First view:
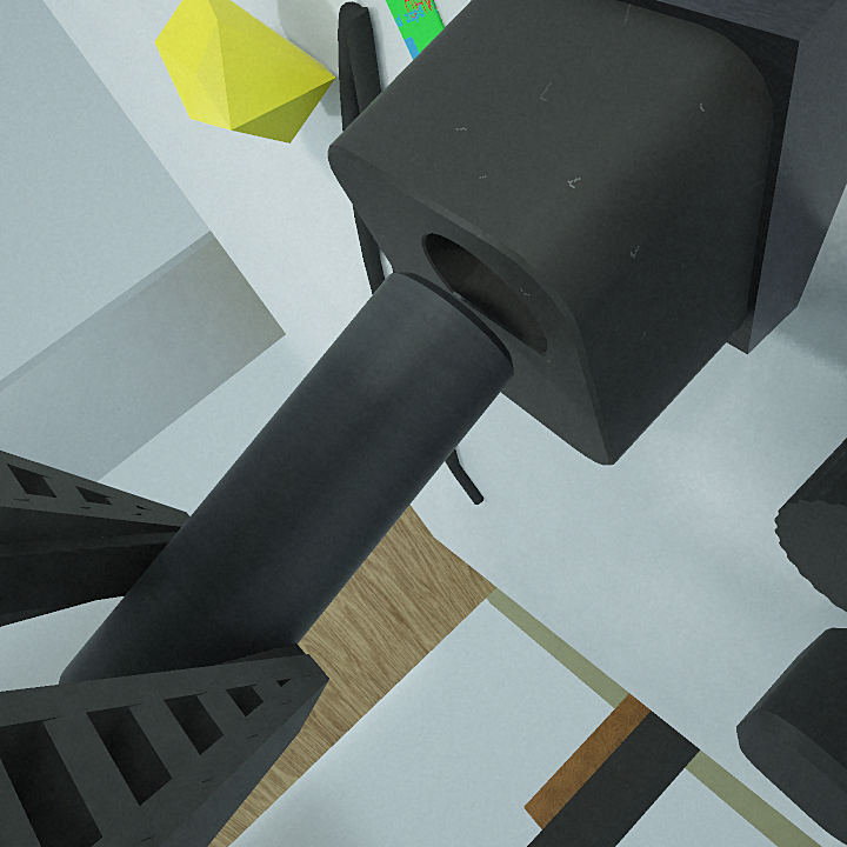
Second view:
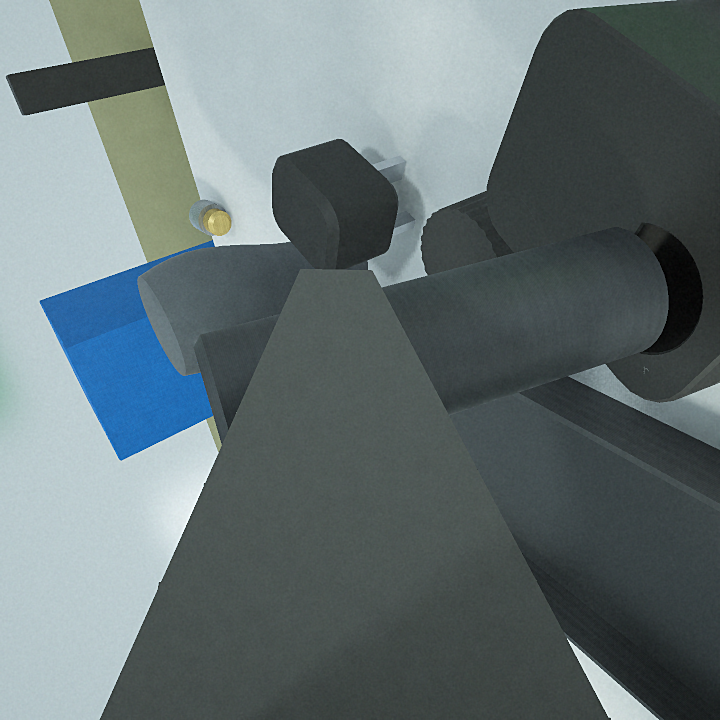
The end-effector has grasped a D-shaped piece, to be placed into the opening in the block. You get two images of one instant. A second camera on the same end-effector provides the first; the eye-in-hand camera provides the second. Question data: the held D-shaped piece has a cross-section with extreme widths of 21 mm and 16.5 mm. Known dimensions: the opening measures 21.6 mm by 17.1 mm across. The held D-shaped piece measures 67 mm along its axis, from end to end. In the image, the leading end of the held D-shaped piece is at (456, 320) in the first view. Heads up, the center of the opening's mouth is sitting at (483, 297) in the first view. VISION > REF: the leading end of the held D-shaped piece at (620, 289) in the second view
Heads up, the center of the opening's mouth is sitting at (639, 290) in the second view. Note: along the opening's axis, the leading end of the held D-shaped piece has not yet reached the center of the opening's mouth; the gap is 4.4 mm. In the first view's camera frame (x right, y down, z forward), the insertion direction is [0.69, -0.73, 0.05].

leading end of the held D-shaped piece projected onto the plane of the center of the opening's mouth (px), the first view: (479, 295)
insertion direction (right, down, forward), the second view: [0.91, -0.26, 0.32]
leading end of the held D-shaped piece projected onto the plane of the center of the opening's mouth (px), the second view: (640, 283)
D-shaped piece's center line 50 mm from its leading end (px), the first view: (213, 618)
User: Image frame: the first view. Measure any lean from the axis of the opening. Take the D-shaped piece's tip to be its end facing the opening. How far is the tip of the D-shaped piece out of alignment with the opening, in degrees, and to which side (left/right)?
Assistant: 4 degrees, left
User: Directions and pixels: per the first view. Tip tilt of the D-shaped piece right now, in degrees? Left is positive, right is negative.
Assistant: +4°
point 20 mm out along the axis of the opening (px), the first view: (378, 408)
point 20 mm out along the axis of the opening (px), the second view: (543, 319)
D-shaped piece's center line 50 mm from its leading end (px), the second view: (331, 375)
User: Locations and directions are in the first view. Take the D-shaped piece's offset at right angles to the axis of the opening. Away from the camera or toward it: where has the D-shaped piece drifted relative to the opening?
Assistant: Away from it
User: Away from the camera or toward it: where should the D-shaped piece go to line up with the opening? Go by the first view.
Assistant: Toward it
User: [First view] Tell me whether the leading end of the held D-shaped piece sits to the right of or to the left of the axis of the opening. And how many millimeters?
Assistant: left, 0.5 mm
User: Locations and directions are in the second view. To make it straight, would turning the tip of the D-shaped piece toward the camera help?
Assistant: No
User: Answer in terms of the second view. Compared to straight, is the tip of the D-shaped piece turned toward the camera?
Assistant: Yes
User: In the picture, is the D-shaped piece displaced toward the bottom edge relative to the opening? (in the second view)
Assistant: No
